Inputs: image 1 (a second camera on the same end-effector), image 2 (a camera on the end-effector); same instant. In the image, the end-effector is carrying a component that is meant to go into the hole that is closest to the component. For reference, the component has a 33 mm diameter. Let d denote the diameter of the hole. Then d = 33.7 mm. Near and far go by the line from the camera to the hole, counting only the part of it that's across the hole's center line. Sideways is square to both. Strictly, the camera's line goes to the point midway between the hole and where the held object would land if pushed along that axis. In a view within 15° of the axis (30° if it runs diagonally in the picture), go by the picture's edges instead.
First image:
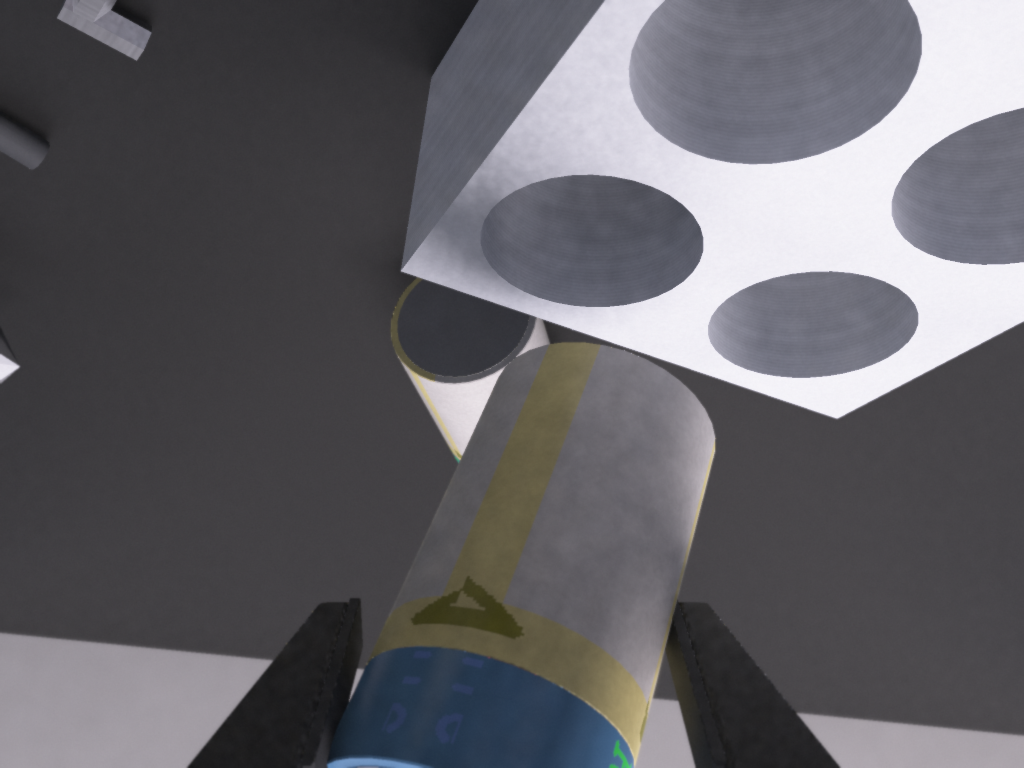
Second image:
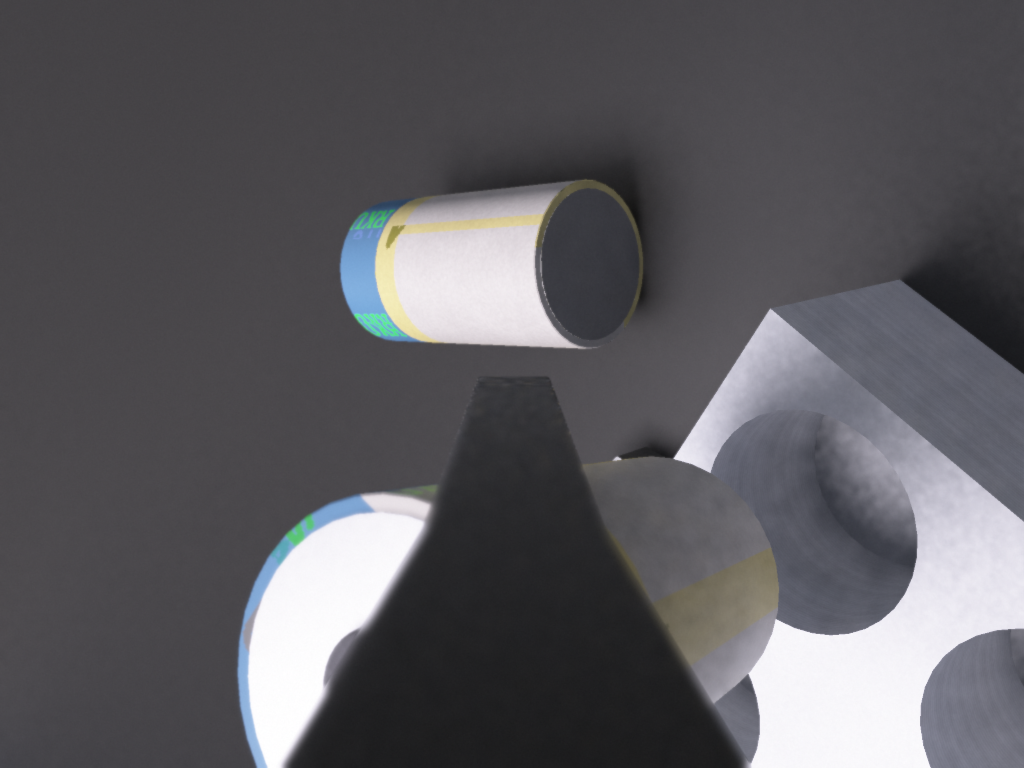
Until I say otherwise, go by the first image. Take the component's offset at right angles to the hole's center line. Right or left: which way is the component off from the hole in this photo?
It's off to the right.
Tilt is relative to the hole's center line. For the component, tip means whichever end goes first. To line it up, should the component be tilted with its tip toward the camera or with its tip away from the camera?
Tilt it 14° with its tip toward the camera.
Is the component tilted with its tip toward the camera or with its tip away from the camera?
It's tilted 14° with its tip away from the camera.
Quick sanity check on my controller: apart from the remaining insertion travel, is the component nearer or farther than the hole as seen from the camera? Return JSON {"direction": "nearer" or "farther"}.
{"direction": "farther"}
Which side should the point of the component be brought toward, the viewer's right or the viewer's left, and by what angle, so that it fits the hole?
The viewer's left, 13°
